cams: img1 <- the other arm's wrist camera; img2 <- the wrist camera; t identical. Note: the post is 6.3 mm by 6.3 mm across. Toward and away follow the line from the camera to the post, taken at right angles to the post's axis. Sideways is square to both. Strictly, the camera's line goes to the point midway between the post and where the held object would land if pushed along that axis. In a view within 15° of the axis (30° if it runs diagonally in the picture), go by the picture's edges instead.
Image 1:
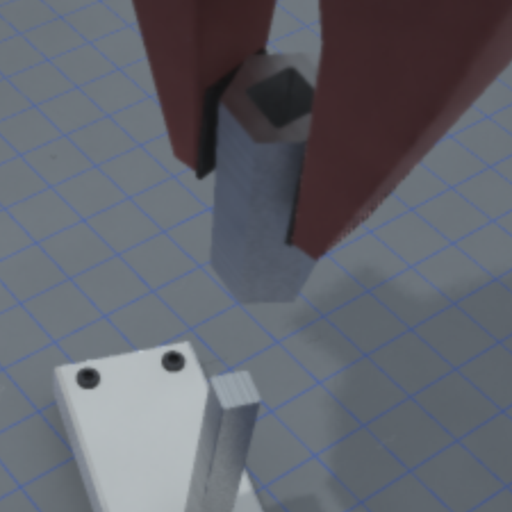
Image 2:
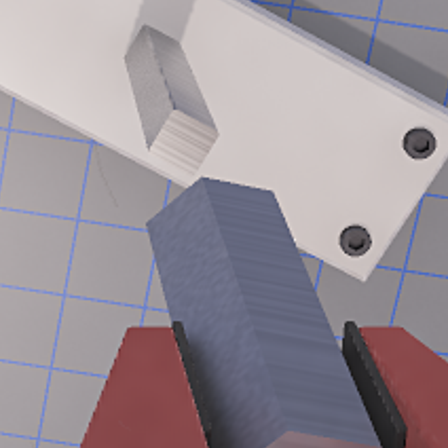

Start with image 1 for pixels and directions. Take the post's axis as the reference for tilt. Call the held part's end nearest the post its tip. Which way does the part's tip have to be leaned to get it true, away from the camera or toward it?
Toward
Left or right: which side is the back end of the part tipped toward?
Left
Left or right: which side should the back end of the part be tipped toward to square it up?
Right
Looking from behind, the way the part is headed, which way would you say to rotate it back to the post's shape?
Clockwise.
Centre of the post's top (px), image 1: (235, 389)
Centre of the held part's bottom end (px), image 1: (263, 264)
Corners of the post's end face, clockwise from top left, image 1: (209, 377), (247, 369), (262, 401), (223, 409)
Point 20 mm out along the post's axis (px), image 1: (254, 304)
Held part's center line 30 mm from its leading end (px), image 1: (280, 127)
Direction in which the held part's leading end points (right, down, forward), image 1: [0.09, 0.46, 0.88]
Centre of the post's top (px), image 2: (183, 143)
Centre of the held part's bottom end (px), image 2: (216, 235)
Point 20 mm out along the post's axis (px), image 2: (205, 204)
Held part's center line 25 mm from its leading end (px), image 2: (273, 408)
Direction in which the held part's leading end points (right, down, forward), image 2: [-0.03, -0.43, 0.90]
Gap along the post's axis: 28 mm
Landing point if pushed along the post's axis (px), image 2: (184, 143)
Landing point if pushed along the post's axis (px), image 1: (235, 389)
